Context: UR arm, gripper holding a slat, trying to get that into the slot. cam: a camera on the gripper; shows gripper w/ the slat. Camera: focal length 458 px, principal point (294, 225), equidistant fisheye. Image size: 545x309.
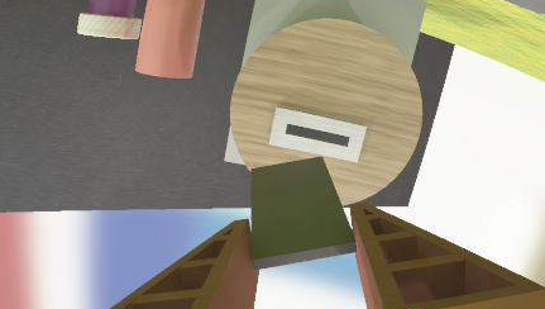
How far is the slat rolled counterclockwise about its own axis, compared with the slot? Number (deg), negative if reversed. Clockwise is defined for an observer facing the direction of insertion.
21
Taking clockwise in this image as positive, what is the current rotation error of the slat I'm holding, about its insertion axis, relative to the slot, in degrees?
-21°
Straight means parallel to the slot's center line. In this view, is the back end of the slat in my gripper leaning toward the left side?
No
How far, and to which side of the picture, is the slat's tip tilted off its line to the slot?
4° to the left
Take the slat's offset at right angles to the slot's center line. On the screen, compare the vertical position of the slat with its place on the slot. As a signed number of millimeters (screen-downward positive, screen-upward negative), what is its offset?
+5.1 mm
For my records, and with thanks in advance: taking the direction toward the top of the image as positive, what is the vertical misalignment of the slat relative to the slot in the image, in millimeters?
-5.1 mm
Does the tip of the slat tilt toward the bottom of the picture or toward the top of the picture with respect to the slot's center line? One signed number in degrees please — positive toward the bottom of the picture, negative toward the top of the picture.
-5
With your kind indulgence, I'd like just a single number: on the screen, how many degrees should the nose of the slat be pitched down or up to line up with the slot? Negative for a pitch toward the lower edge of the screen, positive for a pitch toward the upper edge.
-5°
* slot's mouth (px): (317, 135)
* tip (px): (287, 166)
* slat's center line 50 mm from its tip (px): (300, 232)
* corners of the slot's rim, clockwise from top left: (287, 123), (350, 137), (347, 146), (285, 133)
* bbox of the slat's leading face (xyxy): [250, 155, 323, 177]
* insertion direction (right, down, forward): [-0.02, -0.41, 0.91]
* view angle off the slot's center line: 13°
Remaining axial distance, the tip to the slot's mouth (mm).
Unclear when looking along the axis: about 15 to 36 mm. A look from the side would settle it.
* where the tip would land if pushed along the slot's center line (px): (286, 146)
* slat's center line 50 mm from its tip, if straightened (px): (288, 218)
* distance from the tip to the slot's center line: 14.7 mm
